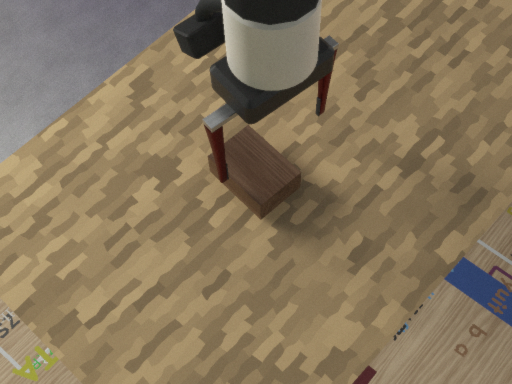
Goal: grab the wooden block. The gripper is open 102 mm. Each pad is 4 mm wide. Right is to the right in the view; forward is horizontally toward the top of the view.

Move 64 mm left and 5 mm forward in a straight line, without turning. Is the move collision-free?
Yes.
